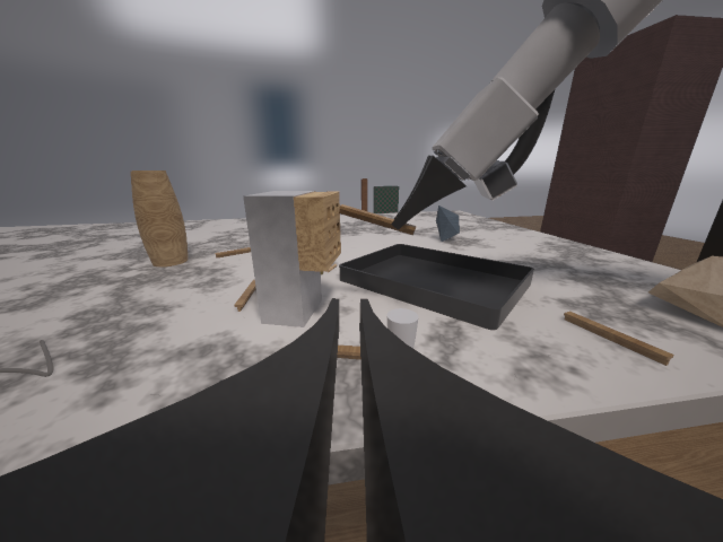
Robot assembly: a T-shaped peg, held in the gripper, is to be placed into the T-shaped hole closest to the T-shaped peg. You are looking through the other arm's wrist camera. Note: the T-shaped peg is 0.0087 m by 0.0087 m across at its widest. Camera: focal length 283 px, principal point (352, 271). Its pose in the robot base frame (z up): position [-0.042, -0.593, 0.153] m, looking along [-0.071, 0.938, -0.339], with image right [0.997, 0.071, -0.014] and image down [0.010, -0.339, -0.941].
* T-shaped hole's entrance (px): (337, 208)
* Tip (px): (340, 209)
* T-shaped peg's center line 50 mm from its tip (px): (388, 223)
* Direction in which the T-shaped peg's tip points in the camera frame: [-0.95, -0.30, 0.09]
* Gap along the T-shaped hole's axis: 2.7 mm
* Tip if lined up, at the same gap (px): (340, 208)
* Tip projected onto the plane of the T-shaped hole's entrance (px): (337, 209)
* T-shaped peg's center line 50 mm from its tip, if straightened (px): (390, 209)
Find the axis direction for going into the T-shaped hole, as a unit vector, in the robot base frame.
[-0.99, 0.11, 0.00]
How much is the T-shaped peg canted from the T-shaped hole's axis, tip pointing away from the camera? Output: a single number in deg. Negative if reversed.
-2
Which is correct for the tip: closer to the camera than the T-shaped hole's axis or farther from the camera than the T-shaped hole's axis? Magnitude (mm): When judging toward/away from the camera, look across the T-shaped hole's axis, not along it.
Unclear from this view: probably between 5.0 mm closer and 16.0 mm farther. A closer look or another angle would help.
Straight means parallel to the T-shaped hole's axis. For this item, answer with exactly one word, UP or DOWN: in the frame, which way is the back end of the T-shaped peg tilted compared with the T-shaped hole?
DOWN
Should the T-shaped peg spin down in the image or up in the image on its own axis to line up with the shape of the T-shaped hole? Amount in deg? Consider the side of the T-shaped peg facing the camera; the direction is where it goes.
Can't tell exactly from this view: somewhere between 13° up and 46° down. A closer look or another angle would help.
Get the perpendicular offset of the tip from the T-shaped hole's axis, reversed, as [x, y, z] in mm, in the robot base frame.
[0.1, 0.7, 0.5]
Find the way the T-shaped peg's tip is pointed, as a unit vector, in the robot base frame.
[-0.96, 0.12, 0.26]
